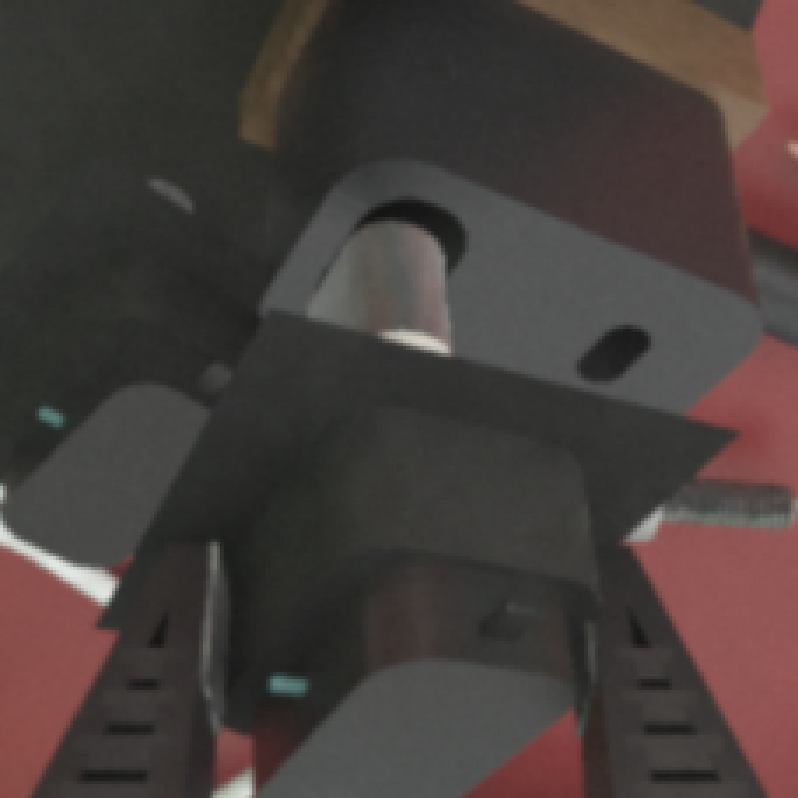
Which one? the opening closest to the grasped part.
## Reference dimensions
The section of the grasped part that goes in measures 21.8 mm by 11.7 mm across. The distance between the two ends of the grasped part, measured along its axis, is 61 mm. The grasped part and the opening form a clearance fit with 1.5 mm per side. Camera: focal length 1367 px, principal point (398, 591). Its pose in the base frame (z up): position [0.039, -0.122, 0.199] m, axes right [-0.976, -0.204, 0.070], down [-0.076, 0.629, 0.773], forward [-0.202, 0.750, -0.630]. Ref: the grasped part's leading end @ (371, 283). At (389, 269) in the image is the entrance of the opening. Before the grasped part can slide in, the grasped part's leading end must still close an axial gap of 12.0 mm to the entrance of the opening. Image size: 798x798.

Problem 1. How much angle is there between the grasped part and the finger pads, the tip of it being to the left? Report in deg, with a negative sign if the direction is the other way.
+4

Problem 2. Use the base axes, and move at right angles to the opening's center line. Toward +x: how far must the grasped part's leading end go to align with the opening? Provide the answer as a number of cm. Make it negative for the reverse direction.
-0.41

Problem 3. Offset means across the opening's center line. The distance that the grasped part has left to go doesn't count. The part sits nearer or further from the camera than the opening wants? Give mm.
Nearer, 9.6 mm.

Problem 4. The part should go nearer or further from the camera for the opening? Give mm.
Further, 9.6 mm.

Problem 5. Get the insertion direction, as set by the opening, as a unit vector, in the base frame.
[-0.04, -0.14, -0.99]

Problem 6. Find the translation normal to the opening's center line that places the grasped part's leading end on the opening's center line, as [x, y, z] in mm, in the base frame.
[-4.1, 8.9, -1.1]

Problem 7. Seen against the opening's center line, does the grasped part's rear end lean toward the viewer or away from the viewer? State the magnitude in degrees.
away, 1°

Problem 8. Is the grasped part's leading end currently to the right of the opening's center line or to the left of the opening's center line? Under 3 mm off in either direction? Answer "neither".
neither

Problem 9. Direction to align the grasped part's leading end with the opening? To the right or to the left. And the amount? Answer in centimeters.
right, 0.22 cm

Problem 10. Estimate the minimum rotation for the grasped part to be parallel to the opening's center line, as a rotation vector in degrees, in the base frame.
[1, 4, -1]

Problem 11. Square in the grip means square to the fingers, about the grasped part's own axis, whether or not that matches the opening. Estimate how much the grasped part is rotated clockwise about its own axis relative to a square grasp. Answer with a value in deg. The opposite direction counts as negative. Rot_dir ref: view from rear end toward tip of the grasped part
+25

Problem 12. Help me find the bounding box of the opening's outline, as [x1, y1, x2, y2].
[315, 198, 467, 332]

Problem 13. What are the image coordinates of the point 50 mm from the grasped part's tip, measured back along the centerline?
(397, 656)

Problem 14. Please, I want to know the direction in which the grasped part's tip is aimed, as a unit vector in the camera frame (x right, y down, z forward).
[-0.06, -0.86, 0.50]

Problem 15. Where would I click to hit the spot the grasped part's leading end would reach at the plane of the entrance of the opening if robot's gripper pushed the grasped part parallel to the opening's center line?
(372, 212)

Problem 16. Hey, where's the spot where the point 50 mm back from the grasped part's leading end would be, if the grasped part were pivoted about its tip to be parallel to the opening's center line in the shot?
(366, 651)

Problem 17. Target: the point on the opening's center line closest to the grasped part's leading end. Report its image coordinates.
(389, 339)
